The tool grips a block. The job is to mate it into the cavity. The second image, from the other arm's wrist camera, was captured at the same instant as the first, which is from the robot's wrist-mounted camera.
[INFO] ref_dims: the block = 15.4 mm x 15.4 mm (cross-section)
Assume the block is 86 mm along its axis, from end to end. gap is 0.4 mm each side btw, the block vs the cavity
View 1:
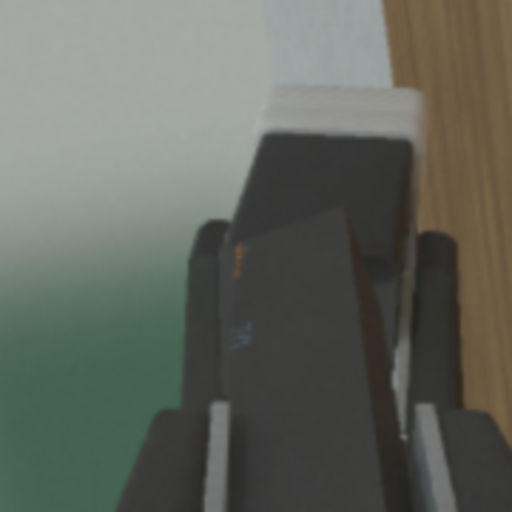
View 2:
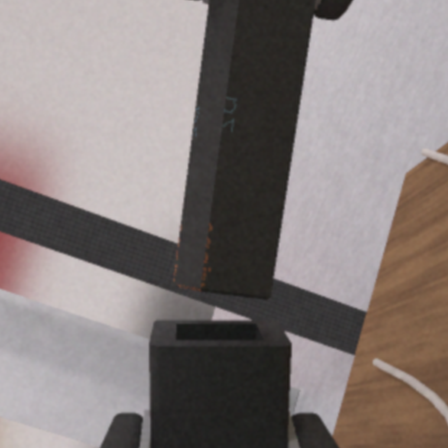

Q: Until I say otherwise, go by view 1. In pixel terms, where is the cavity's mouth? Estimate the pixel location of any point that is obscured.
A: [306, 331]
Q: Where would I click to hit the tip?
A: [309, 273]
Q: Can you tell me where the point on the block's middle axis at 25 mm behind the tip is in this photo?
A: [313, 346]
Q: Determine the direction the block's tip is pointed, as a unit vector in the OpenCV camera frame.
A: [0.03, -0.47, 0.88]
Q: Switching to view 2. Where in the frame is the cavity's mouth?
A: [218, 331]
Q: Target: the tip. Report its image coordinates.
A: [220, 293]
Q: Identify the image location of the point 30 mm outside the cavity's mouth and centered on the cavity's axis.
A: [220, 167]
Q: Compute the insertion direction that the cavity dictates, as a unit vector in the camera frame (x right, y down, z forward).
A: [0.00, 0.95, 0.31]
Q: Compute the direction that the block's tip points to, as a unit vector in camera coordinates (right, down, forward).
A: [-0.13, 0.97, 0.19]
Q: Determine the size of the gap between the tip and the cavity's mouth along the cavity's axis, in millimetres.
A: 5.5
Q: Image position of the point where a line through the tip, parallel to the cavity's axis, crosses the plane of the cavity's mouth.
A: [219, 320]
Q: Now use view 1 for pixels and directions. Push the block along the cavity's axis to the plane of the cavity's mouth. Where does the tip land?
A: [313, 254]
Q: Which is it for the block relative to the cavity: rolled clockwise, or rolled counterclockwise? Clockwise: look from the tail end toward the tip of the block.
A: counterclockwise
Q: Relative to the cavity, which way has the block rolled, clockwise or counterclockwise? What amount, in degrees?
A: 21° counterclockwise
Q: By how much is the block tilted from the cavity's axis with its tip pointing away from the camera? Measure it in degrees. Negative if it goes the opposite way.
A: 8
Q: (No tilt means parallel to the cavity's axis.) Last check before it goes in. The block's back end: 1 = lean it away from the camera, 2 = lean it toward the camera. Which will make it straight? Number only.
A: 1
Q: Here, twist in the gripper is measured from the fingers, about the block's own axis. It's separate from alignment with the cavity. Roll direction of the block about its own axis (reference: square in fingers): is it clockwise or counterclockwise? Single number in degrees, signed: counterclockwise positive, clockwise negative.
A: 21
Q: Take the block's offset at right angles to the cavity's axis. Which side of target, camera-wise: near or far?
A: Near.
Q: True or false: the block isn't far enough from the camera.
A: True
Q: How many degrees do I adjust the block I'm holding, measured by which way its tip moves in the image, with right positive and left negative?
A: 6°
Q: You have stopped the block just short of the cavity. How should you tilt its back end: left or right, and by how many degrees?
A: Left, 6°
